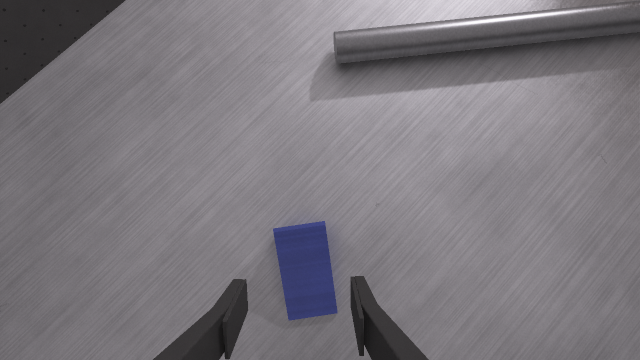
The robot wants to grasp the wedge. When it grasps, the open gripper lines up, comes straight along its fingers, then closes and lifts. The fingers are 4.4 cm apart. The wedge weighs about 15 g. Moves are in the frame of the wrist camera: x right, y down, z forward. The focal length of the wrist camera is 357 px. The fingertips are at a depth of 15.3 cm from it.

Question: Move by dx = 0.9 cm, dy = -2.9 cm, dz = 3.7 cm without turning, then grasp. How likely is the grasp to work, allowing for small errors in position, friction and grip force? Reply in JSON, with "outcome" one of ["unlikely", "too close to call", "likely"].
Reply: {"outcome": "too close to call"}

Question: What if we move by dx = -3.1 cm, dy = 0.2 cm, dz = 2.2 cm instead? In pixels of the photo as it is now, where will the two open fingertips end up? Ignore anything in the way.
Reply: [193, 284] and [283, 282]

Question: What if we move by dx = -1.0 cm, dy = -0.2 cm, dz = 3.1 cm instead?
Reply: [239, 271] and [325, 269]

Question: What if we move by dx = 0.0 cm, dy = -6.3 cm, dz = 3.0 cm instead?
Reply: [259, 152] and [345, 150]

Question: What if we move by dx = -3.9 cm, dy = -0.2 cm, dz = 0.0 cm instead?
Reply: [156, 290] and [259, 288]

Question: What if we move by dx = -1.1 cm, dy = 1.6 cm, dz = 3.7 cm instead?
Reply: [240, 302] and [323, 300]

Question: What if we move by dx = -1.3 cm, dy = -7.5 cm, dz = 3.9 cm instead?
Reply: [239, 132] and [320, 130]
